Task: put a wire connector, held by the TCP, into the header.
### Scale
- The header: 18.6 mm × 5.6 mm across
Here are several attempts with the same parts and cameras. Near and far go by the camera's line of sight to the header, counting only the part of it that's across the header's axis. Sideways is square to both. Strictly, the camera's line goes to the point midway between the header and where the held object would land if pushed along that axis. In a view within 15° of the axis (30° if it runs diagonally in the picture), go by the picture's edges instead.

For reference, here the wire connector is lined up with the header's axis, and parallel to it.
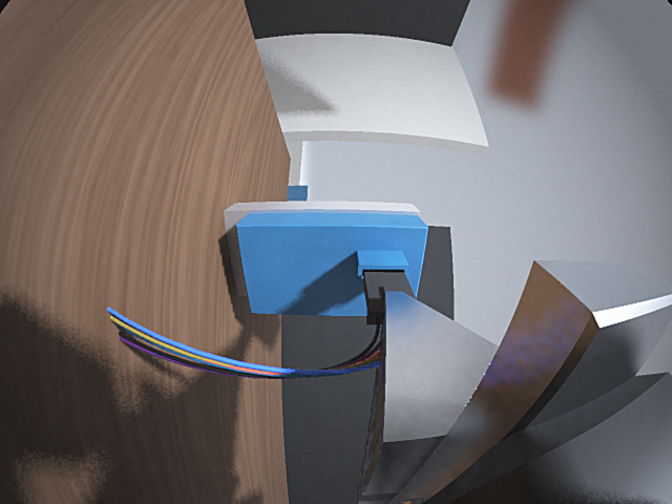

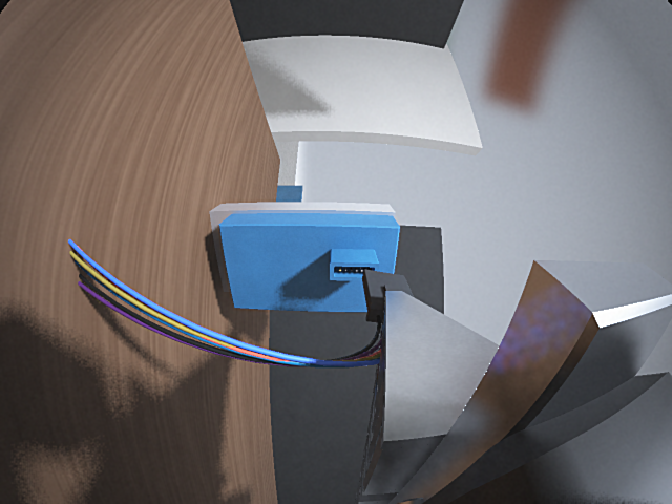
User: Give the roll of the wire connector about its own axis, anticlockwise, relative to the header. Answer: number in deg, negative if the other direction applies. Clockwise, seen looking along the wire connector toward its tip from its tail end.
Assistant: -9

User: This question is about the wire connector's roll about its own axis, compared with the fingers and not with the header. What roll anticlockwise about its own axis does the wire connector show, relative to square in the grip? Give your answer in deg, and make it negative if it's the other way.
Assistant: -10

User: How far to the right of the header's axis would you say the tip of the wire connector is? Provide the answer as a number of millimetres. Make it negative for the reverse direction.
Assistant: +12.1

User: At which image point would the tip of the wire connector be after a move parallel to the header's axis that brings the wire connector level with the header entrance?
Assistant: [380, 267]

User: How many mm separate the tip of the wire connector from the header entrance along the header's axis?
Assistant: 8.8 mm

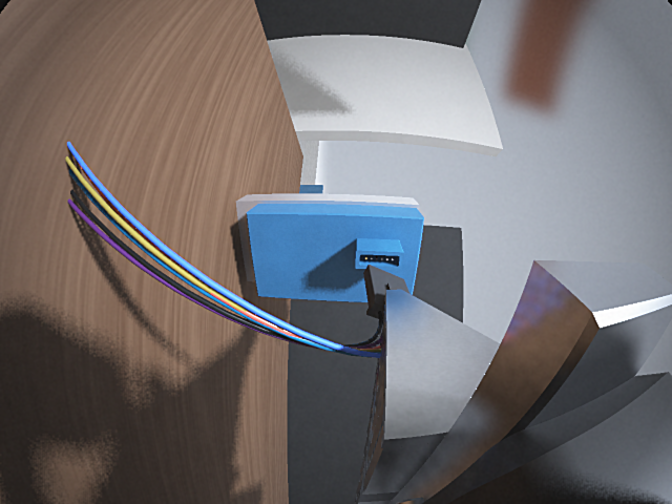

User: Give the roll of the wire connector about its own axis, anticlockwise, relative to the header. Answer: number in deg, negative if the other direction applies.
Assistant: -24

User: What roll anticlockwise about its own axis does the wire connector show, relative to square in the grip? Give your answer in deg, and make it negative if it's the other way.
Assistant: -24

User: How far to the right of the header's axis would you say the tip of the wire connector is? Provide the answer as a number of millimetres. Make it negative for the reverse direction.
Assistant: +0.8

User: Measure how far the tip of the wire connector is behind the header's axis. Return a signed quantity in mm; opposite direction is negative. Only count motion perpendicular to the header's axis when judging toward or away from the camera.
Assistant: +1.7

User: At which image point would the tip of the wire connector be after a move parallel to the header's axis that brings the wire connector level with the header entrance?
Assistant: [381, 263]

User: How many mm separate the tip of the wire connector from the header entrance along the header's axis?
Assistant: 12.0 mm

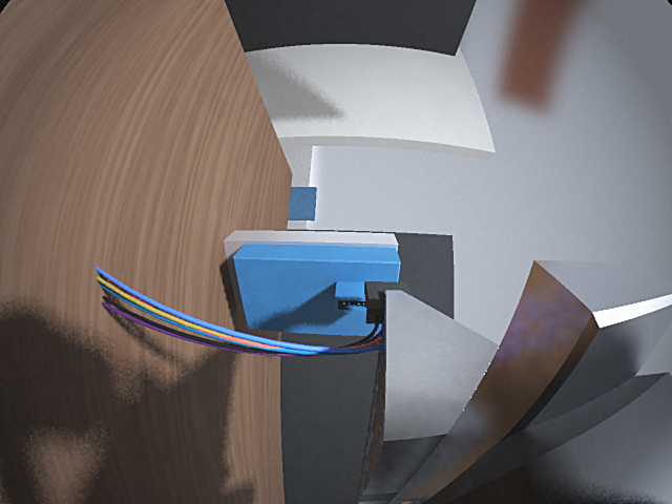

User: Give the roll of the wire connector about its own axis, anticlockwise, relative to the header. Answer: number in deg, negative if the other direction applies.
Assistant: 0

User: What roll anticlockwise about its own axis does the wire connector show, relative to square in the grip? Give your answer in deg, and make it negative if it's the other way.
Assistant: 0

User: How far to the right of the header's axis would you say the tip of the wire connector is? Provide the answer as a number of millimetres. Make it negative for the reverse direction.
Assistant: +14.1

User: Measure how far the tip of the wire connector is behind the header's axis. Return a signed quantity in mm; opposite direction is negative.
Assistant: -15.9

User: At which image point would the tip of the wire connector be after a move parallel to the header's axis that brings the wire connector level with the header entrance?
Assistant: [382, 275]

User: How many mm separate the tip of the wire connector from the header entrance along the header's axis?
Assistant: 10.3 mm

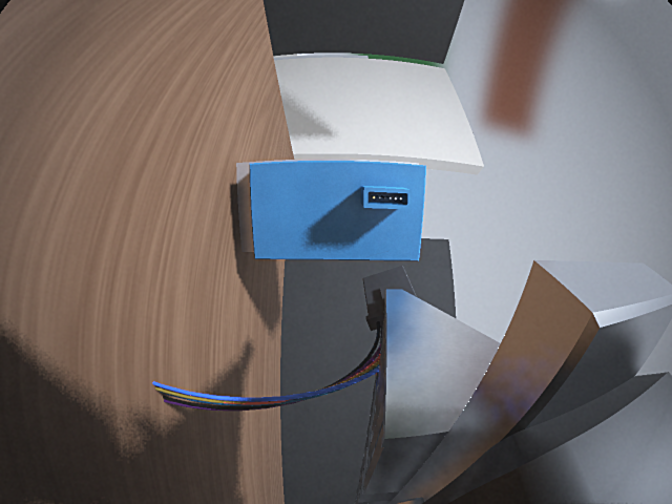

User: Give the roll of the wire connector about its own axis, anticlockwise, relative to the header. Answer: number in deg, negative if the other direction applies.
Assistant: +21

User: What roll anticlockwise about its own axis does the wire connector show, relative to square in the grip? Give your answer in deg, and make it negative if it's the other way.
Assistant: +21

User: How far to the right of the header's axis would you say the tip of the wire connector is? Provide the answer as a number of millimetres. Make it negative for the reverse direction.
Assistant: -3.2

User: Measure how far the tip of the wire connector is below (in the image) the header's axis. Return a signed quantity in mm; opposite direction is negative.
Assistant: +31.3

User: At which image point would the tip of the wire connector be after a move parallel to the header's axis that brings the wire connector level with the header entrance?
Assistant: [378, 263]

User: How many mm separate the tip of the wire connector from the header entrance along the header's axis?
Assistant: Hard to tell from nearly end-on: roughly 6 to 19 mm. A side view would help.

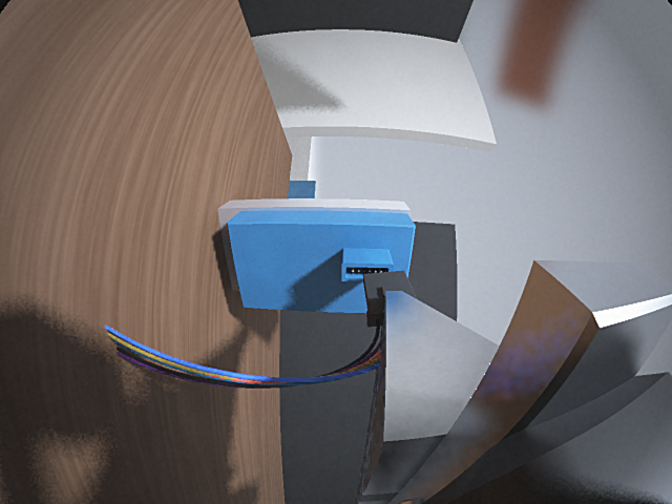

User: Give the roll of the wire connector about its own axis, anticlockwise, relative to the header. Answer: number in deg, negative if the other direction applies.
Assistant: +6

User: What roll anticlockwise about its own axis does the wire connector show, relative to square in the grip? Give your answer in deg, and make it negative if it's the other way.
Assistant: +6

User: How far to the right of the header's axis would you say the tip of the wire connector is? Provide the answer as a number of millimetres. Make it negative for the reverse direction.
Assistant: +6.8

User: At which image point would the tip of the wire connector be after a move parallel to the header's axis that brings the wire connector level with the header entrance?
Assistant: [383, 273]

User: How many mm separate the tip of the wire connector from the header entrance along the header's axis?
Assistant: 3.2 mm

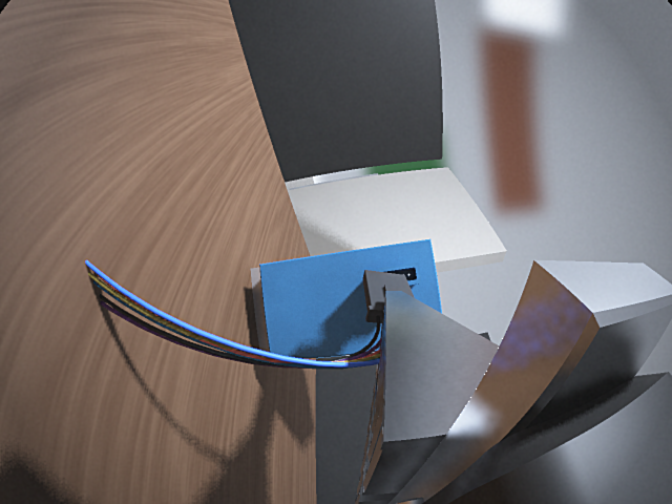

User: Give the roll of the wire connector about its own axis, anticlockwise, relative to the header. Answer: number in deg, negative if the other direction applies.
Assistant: -18

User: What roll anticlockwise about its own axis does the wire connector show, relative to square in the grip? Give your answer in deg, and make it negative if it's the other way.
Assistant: -8

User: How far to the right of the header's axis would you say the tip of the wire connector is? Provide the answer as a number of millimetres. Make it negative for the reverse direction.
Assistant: -5.3

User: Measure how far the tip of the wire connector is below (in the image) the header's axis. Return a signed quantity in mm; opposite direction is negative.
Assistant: +0.5

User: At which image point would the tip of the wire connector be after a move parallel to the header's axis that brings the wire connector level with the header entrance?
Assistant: [383, 277]

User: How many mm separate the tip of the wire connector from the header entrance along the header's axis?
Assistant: Hard to tell from nearly end-on: roughly 0 to 5 mm. A side view would help.

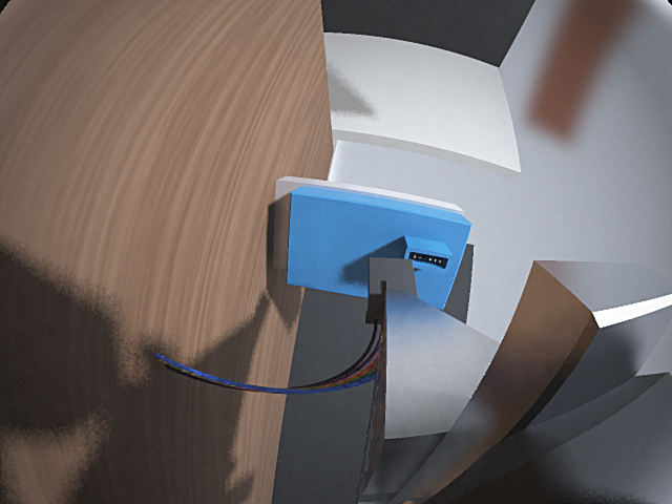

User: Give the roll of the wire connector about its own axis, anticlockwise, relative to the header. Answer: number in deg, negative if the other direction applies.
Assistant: +6

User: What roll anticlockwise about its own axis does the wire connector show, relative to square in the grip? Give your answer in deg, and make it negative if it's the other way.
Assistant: +1

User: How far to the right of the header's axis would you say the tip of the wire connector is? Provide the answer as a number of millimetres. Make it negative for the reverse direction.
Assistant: -16.3

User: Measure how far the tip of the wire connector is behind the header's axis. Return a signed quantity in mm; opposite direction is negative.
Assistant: -9.1

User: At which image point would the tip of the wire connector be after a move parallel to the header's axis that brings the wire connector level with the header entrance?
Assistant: [388, 252]

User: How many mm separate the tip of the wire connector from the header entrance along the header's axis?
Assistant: 9.5 mm
